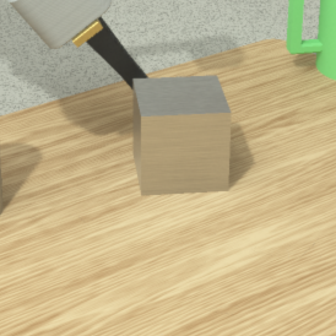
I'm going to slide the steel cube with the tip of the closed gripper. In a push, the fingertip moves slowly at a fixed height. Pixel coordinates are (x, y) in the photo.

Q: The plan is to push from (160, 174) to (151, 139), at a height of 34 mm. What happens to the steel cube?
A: It slides, and turns clockwise by about 20° (seen from above).
